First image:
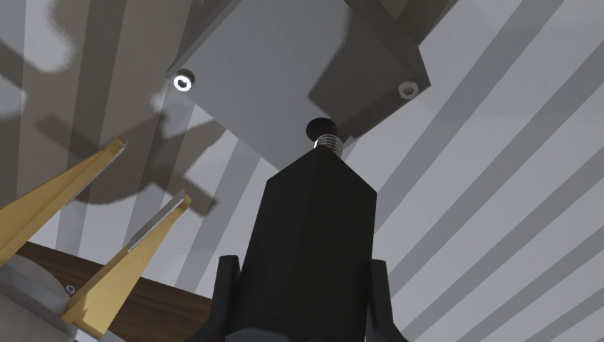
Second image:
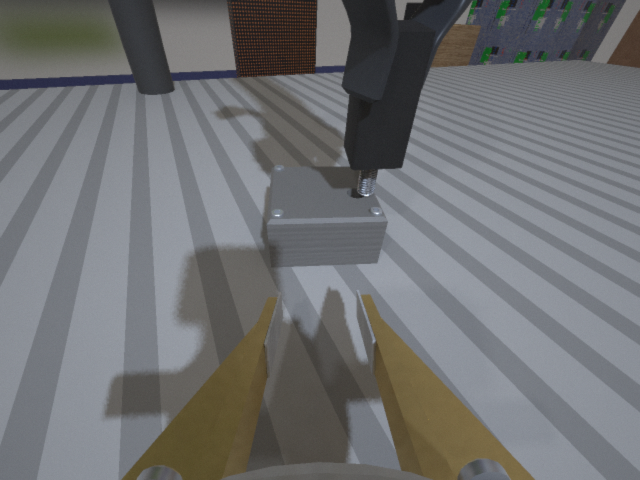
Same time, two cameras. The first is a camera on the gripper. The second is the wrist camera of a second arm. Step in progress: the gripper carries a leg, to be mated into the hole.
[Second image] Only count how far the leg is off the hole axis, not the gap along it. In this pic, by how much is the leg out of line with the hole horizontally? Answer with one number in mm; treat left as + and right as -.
-5.0 mm

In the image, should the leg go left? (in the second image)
Yes

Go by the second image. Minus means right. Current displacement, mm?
-5.0 mm

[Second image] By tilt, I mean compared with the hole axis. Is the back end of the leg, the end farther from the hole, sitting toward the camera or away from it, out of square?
Toward the camera
